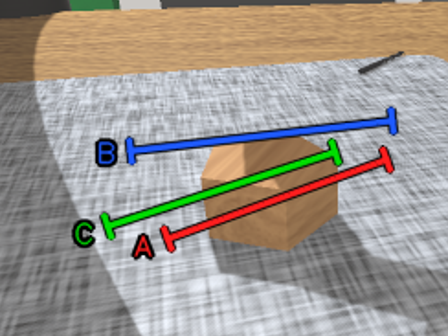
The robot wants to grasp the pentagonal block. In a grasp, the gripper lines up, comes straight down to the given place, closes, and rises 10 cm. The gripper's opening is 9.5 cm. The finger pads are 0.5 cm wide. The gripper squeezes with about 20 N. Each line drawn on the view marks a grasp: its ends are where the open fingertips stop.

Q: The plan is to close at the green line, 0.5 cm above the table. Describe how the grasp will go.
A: It slips out as the fingers close.
